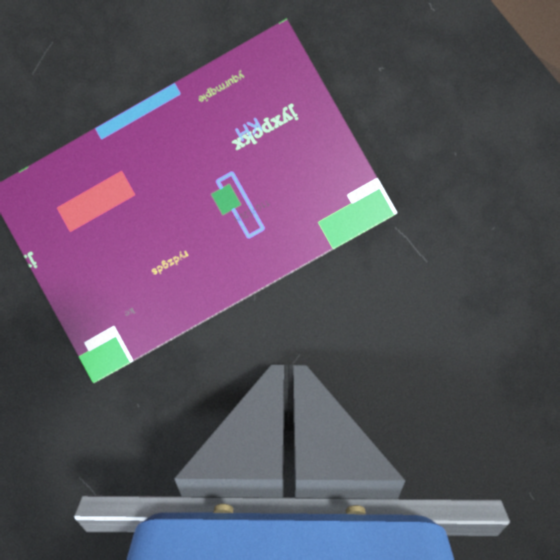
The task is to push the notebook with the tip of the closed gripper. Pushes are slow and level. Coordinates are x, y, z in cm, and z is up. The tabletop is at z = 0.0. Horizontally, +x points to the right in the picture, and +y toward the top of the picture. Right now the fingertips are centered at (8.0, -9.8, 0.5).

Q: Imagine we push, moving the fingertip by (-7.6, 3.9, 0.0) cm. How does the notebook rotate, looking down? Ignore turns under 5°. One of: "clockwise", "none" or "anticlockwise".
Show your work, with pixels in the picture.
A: The push goes from (288, 374) to (90, 272).
In the picture, it goes mostly left.
The center of mass is at (193, 204).
The push's line passes below the center of mass.
Pushing left, below the center of mass, turns it clockwise.
Answer: clockwise

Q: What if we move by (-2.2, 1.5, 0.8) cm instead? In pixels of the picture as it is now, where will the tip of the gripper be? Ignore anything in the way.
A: (227, 337)

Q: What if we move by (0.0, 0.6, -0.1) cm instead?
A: (288, 357)

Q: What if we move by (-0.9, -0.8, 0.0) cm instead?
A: (264, 395)

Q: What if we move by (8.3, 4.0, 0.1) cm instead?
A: (510, 268)

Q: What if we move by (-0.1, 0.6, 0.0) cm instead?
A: (286, 358)
